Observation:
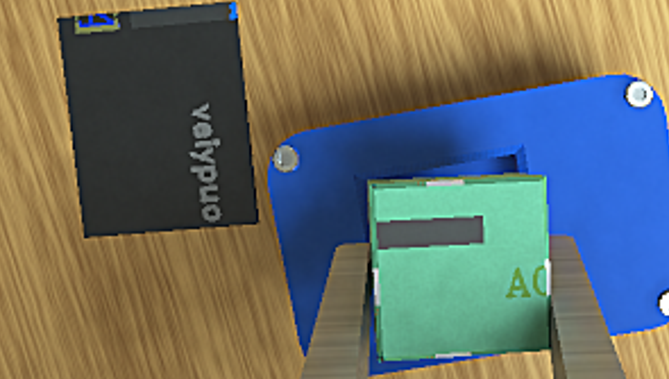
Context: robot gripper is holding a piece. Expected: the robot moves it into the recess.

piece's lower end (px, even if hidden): (445, 252)
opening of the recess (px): (453, 243)
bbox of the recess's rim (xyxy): [363, 153, 542, 331]
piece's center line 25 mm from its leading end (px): (461, 267)
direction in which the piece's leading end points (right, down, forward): [-0.07, -0.05, 1.00]

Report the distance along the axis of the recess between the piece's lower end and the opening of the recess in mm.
Can't tell exactly from nearly end-on: probably 4 to 24 mm. A side view would help.
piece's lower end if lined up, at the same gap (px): (453, 257)
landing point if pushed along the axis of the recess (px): (446, 239)

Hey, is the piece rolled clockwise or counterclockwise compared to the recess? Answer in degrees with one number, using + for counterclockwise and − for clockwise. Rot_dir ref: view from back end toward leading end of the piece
-8

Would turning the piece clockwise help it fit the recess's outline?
No.

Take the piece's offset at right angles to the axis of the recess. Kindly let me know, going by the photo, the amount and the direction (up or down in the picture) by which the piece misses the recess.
Up, 1.1 mm

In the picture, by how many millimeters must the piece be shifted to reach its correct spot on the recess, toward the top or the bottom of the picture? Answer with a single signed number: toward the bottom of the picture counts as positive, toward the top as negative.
+1.1 mm

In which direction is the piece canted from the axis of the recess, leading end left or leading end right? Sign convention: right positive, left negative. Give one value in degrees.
-7

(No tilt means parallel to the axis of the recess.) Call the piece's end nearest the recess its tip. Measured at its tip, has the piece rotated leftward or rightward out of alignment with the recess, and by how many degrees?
Leftward, 7°

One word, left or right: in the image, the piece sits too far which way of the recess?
left

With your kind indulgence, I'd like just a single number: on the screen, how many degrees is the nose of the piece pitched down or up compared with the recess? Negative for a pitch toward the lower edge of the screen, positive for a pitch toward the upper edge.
-3°

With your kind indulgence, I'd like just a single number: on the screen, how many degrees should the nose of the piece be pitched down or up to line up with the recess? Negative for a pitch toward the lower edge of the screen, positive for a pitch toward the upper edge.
+3°
